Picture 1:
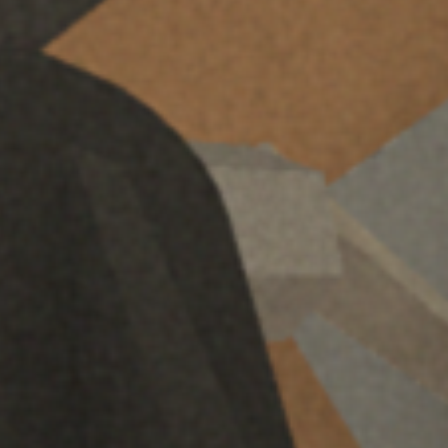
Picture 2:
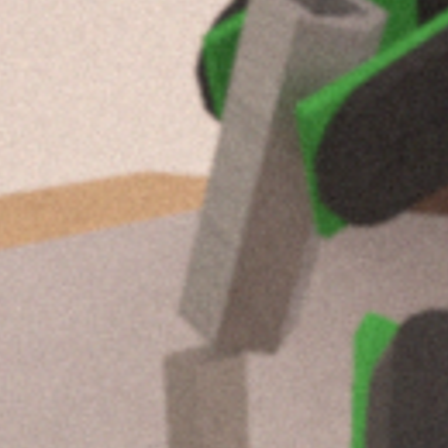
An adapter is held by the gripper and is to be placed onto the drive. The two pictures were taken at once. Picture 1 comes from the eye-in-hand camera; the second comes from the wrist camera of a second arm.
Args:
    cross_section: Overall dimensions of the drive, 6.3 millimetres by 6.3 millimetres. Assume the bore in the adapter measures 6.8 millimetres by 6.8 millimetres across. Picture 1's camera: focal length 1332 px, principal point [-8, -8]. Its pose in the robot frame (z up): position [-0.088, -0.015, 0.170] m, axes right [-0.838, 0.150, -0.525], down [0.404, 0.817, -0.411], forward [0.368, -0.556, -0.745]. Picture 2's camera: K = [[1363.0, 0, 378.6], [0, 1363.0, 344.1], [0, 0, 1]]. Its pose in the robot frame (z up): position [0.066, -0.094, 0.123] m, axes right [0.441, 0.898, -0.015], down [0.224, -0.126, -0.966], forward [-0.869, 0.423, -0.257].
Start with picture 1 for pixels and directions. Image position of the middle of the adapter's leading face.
[269, 240]
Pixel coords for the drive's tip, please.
[252, 201]
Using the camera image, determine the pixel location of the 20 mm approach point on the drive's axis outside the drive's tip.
[121, 99]
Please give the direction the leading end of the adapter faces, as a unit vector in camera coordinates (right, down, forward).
[0.79, 0.12, 0.60]
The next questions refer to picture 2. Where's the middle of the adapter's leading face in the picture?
[237, 322]
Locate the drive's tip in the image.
[204, 354]
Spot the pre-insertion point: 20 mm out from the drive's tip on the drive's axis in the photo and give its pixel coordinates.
[194, 159]
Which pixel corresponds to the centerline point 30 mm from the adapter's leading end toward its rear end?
[306, 57]
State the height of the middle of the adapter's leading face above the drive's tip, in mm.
2.6 mm
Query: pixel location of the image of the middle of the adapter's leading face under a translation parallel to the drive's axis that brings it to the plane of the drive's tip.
[238, 346]
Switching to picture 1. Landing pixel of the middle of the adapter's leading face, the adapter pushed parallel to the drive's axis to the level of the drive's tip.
[284, 251]
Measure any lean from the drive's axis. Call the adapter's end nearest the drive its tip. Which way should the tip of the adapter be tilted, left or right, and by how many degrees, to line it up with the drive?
Left, 21 degrees
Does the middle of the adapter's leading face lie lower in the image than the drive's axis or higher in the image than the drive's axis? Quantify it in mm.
Lower, 3.9 mm
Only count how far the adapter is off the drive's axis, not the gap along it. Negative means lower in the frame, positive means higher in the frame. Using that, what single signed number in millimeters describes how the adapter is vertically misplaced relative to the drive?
-3.9 mm
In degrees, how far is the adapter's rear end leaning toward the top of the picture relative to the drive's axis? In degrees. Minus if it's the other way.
-11
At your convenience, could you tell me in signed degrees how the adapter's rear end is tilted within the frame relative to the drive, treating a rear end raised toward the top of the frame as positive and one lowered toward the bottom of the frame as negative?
-11°
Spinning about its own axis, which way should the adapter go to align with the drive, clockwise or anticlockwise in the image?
It should go clockwise.
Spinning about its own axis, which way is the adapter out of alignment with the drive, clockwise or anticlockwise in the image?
It's out anticlockwise.
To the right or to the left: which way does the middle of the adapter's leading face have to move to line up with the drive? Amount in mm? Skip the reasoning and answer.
Left, 1.9 mm
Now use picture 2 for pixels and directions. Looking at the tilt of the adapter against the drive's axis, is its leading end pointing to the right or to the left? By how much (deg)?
Left, 14°
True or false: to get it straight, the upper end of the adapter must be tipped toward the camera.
False
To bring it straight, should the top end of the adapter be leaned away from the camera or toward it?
Lean it 20 degrees away from the camera.
